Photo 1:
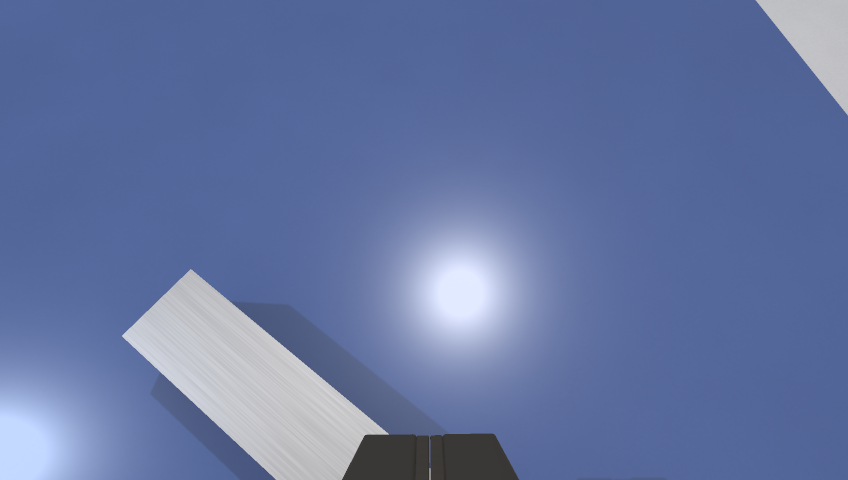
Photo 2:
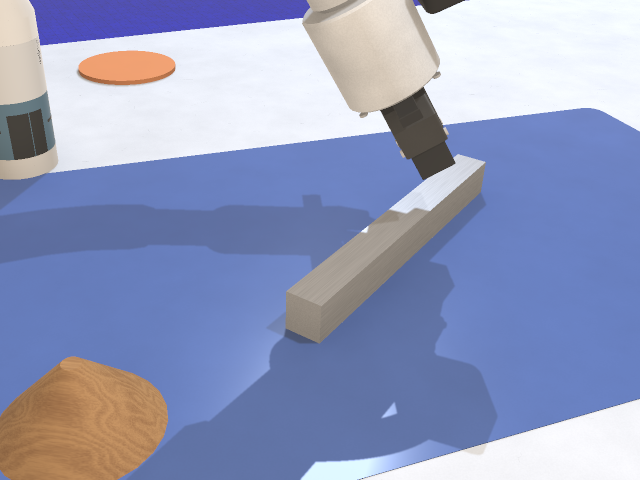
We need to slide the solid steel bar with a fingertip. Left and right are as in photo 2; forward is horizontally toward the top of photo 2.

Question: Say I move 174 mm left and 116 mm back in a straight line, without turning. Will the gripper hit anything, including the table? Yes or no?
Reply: No
